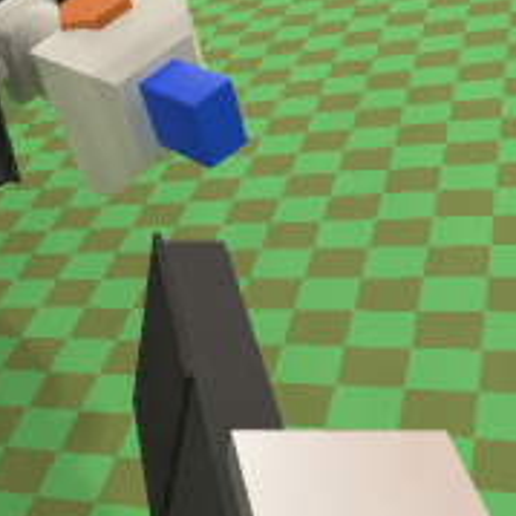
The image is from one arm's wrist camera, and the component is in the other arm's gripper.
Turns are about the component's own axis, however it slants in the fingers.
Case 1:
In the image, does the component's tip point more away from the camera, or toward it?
Toward

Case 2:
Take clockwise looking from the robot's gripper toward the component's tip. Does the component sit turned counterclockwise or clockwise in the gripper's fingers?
Clockwise
